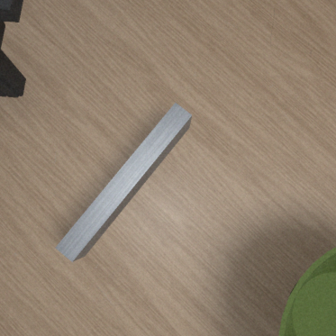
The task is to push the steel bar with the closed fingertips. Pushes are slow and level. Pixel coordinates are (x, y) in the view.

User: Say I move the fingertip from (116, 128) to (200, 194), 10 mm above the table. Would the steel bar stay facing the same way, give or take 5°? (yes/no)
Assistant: no
